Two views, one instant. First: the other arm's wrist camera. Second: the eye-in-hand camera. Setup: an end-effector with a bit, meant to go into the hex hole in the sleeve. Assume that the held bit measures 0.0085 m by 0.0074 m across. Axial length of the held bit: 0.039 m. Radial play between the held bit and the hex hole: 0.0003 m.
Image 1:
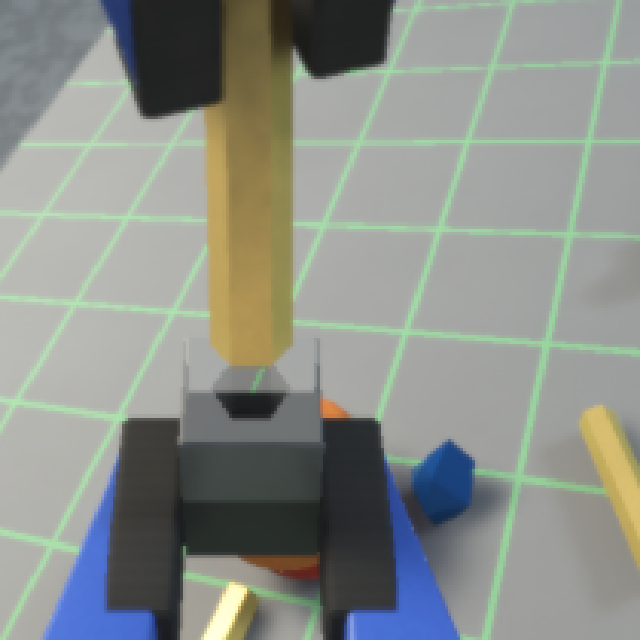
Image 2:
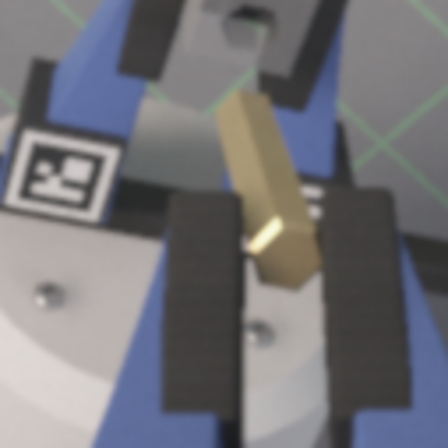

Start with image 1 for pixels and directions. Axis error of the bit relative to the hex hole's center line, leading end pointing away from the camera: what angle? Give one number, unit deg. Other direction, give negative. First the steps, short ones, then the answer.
Leading end at (251,349)
30 mm back along its center line: (248,74)
If it were straight, that would be at (251,133)
The difference has a component of 76.8 px further from the camera
At about 7.01 px/mm, that's 76.8 / 7.01 = 11.0 mm
Its back end leans asin(11.0 / 30) = 22° that way, so its leading end points nearer to the camera
Answer: -22
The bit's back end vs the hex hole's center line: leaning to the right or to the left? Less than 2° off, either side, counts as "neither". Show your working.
Leading end at (251,349)
30 mm back along its center line: (248,74)
If it were straight, that would be at (251,133)
The difference has a component of 3.4 px to the left
At about 10.94 px/mm, that's 3.4 / 10.94 = 0.3 mm
Its back end leans asin(0.3 / 30) = 1° that way, so its leading end points to the right
Answer: neither
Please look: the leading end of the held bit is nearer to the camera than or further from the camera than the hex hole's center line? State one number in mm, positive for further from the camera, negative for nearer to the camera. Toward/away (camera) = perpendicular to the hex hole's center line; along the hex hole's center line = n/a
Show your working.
Image 1: leading end at (251,349), hex hole at (251,388)
Image 2: leading end at (244,116), hex hole at (250,28)
Let g be the gap along the axis, d the offset away from image 1's camera, and s the offset to the right in image 1
s ≈ 0.0 mm
In image 1 it looks 3.8 mm out along the axis: 0.58 g + 0.82 d = 3.8
In image 2 it looks 11.6 mm out along the axis: 0.63 g - 0.74 d + 0.25 s = 11.6
Solving: g = 13.0 mm, d = -4.6 mm
Answer: -4.6
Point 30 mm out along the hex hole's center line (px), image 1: (251,203)
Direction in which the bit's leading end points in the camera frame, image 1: [0.01, 0.96, 0.28]
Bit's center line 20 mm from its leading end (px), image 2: (264,180)
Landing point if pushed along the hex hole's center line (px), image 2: (241,53)
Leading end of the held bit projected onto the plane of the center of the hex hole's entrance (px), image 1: (251,423)
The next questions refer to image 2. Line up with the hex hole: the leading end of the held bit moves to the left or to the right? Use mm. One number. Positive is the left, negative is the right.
-1.5
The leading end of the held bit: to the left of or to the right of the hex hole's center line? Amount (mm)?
1.5 mm left
